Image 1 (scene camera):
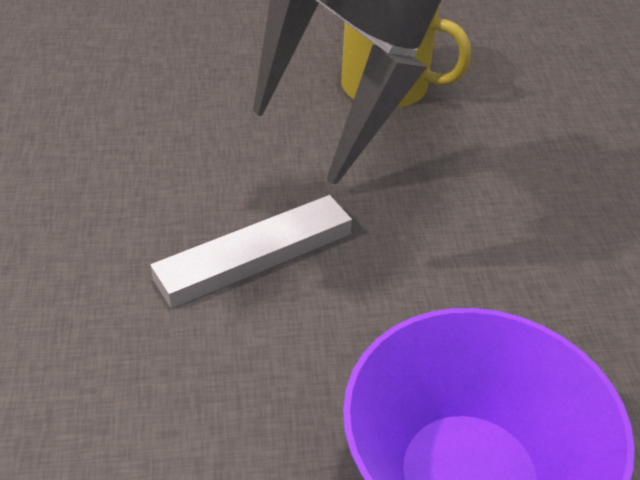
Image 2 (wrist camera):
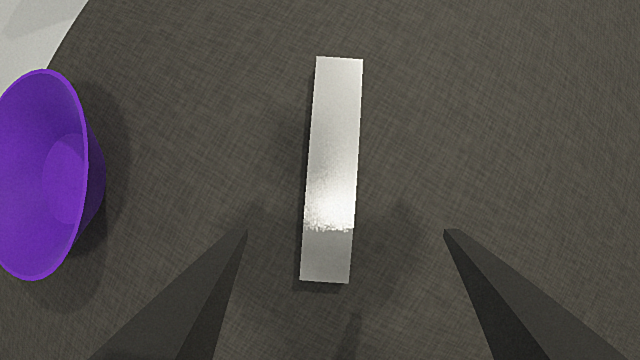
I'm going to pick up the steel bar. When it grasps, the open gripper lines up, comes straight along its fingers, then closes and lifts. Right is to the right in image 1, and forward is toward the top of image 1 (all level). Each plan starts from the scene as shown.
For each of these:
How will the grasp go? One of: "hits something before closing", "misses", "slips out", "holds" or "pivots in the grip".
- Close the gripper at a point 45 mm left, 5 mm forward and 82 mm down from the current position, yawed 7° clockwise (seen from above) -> hits something before closing
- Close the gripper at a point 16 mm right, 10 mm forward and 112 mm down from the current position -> hits something before closing
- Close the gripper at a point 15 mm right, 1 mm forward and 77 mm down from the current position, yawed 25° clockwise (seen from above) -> pivots in the grip
